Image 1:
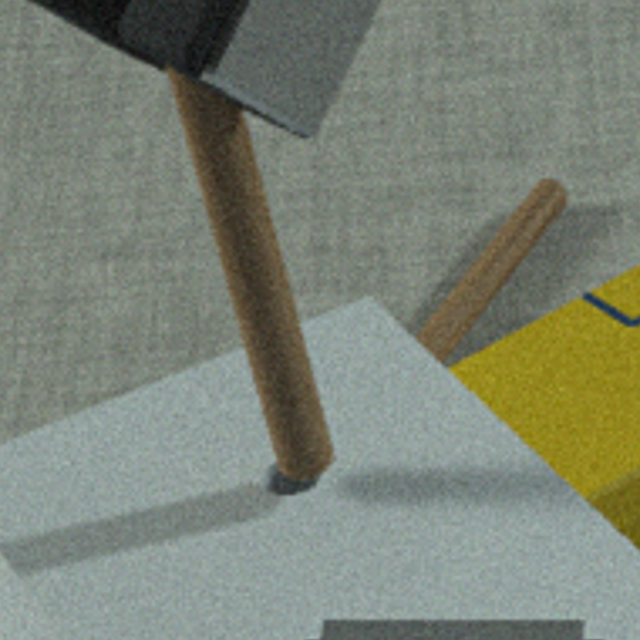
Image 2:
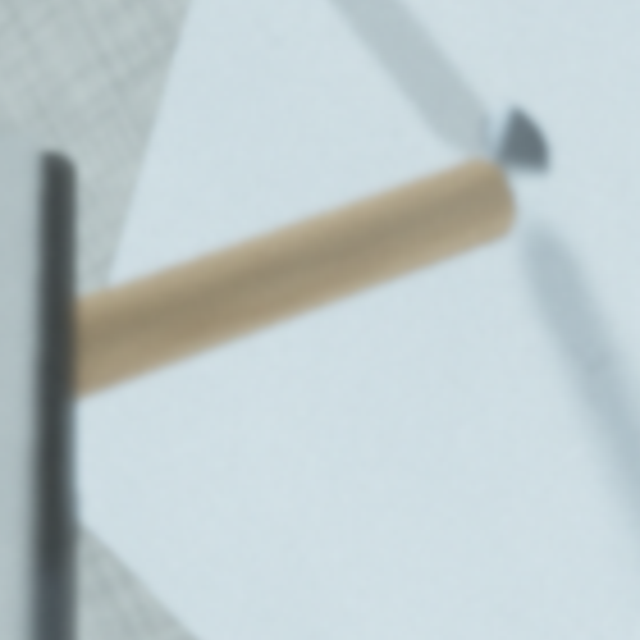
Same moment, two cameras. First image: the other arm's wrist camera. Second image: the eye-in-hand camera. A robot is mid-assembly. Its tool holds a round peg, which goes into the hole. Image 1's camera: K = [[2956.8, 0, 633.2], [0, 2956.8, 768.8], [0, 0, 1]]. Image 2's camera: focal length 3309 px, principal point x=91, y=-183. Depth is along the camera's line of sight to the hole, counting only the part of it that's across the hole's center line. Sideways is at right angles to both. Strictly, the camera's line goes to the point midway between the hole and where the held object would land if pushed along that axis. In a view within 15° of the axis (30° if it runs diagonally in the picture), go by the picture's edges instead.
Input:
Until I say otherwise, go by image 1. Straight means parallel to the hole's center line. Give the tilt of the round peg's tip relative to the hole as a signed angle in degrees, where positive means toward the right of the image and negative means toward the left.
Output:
+5°
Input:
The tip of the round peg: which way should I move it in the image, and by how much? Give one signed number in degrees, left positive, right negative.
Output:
5°
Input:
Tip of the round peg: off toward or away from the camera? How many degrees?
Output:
Toward, 5°
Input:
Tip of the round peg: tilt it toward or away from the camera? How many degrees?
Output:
Away, 5°
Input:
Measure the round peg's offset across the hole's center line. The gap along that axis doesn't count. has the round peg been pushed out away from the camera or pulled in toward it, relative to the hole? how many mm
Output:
pulled in toward the camera, 1.5 mm
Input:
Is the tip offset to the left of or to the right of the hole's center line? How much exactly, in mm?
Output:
1.3 mm right
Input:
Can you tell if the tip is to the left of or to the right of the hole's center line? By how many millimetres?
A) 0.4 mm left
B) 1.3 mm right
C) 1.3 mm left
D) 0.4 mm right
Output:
B
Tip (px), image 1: x=308, y=466
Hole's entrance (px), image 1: x=290, y=476
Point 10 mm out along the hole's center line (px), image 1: x=269, y=359
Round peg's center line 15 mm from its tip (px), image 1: x=256, y=278
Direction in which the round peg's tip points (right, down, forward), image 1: [0.16, 0.77, 0.62]
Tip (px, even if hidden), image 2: x=490, y=197
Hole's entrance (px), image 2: x=516, y=146
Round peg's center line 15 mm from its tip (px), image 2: x=264, y=280
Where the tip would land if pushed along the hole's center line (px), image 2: x=514, y=184
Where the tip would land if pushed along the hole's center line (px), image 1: x=311, y=486
